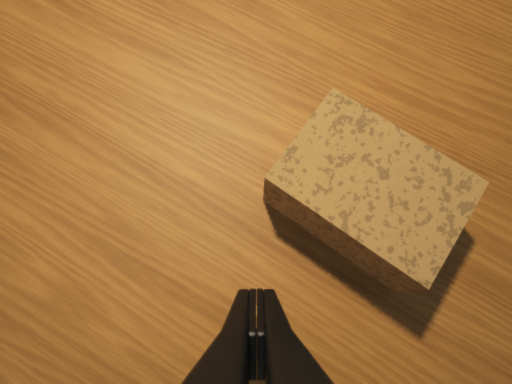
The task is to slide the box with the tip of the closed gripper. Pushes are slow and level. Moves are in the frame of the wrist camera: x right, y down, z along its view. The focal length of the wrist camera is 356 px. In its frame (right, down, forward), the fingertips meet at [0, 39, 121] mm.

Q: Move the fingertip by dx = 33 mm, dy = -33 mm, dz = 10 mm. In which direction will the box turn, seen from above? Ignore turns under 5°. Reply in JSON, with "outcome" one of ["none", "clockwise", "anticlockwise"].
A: {"outcome": "none"}

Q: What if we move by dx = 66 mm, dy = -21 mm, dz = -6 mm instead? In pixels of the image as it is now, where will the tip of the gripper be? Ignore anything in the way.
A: [460, 249]
